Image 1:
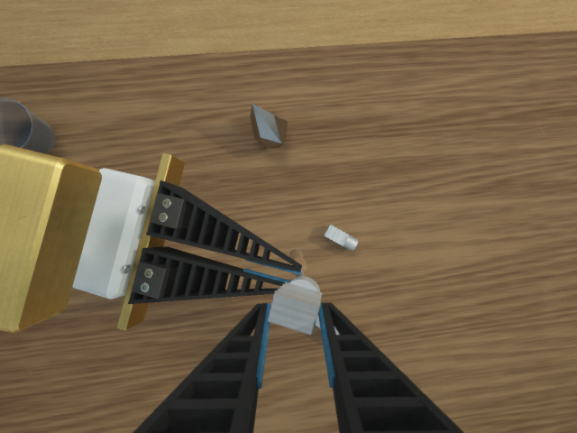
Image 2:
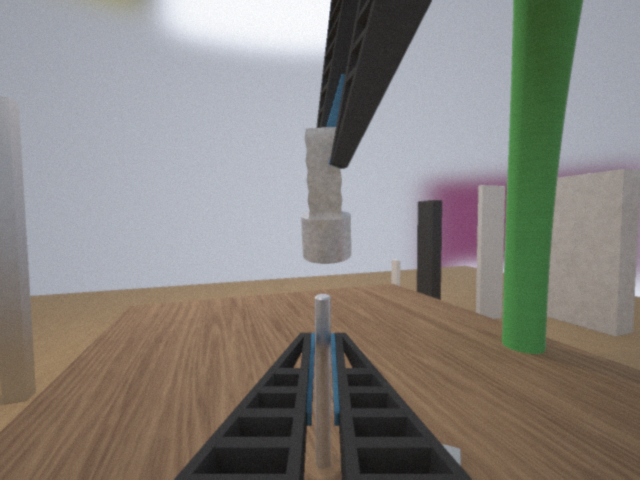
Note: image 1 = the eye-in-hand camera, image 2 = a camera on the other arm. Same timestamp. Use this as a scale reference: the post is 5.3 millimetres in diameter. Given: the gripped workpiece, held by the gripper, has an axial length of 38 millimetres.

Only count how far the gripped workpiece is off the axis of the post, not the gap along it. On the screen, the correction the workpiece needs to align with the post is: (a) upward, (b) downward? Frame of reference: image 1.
(a) upward

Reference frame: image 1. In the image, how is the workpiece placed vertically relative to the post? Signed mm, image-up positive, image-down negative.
-1 mm

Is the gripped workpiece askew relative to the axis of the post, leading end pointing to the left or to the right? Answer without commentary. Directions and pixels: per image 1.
right

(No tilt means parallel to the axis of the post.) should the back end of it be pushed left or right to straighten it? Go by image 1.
right

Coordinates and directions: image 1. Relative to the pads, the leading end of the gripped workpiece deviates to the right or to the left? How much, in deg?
right, 7.2°

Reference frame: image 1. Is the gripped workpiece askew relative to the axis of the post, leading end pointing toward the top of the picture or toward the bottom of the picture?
down

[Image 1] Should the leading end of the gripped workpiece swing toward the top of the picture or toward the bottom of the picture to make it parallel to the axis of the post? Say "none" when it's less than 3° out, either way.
up
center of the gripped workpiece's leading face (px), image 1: (303, 293)
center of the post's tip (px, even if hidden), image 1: (301, 284)
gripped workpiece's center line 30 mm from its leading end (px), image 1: (295, 308)
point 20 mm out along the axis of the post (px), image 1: (303, 294)
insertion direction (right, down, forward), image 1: [0.00, 0.05, 1.00]
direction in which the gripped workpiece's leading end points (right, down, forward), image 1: [0.13, 0.11, 0.98]
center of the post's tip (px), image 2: (323, 295)
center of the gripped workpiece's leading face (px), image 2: (327, 255)
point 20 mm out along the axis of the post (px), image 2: (323, 234)
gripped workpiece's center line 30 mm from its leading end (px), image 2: (323, 159)
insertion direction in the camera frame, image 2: [0.00, 0.99, 0.11]
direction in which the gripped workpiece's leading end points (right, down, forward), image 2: [0.03, 0.97, 0.26]
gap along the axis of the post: 13 mm
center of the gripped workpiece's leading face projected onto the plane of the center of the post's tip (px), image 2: (327, 295)
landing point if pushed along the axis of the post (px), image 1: (302, 287)
